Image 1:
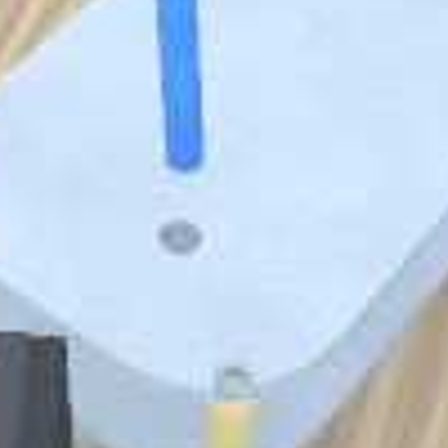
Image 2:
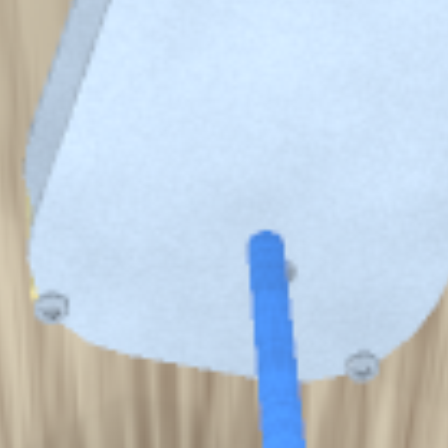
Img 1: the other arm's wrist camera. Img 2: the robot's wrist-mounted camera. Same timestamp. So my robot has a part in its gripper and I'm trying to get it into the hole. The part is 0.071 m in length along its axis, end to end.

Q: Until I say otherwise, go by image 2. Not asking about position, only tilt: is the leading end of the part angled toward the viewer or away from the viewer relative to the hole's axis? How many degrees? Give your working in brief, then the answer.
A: If it were straight, the part would be seen about 38° from end-on
It's seen about 37° from end-on
Its tail end leans 38 - 37 = 1° toward the viewer, so its leading end points away from the viewer
=> 1° away
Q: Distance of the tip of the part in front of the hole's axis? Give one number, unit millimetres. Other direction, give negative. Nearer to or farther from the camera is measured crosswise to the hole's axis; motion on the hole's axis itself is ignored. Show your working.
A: Image 2: leading end at [265, 245], hole at [277, 273]
Image 1: leading end at [185, 158], hole at [180, 237]
Let g be the gap along the axis, d the offset away from image 2's camera, and s the offset to the right in image 2
s ≈ -0.6 mm
In image 2 it looks -3.6 mm out along the axis: 0.63 g + 0.77 d = -3.6
In image 1 it looks 8.9 mm out along the axis: 0.6 g - 0.8 d - 0.04 s = 8.9
Solving: g = 4.1 mm, d = -8.0 mm
=> +8.0
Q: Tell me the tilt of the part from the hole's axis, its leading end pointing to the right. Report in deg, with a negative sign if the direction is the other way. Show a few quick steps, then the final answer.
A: Leading end at [265, 245]
30 mm back along its center line: [281, 418]
If it were straight, that would be at [307, 418]
The difference has a component of 24.7 px to the left
At about 9.65 px/mm, that's 24.7 / 9.65 = 2.6 mm
Its tail end leans asin(2.6 / 30) = 5° that way, so its leading end points to the right
=> +5
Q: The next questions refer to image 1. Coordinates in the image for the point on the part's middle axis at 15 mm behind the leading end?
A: [180, 67]
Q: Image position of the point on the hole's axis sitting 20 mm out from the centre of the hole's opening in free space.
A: [189, 122]
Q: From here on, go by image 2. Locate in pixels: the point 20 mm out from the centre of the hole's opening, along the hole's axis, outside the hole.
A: [303, 381]
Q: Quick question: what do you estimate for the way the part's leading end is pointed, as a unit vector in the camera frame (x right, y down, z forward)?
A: [0.00, -0.59, 0.81]
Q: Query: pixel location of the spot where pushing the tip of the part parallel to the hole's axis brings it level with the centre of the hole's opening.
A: [260, 224]
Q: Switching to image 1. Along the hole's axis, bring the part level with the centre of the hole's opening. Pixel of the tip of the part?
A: [183, 181]
